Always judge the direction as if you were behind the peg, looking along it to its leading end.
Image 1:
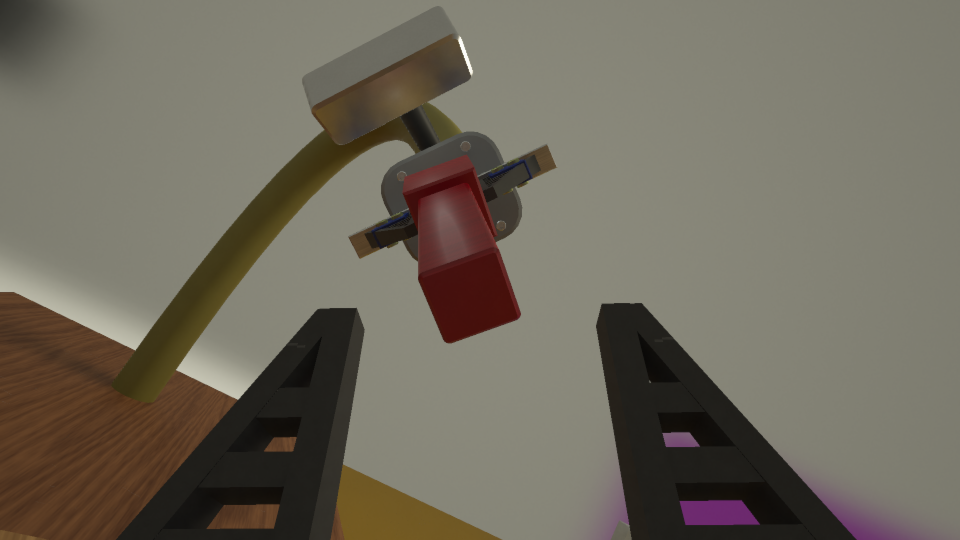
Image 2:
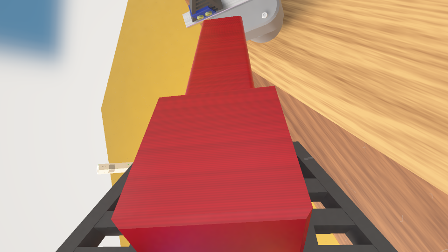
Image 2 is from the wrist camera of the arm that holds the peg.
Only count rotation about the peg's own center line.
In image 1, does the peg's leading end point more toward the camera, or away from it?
toward
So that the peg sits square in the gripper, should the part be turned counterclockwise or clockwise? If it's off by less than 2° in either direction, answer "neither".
clockwise
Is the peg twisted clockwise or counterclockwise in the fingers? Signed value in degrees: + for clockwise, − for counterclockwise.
-5
